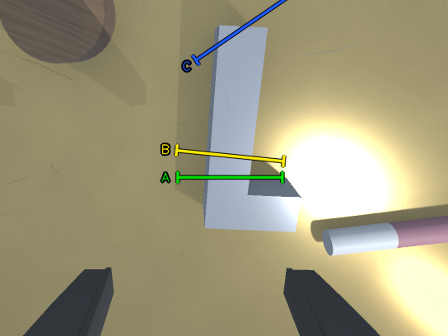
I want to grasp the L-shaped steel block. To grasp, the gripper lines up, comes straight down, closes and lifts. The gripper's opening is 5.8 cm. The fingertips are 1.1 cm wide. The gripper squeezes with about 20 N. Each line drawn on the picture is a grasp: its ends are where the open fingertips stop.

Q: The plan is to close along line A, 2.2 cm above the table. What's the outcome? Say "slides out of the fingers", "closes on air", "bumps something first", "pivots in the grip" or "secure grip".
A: secure grip
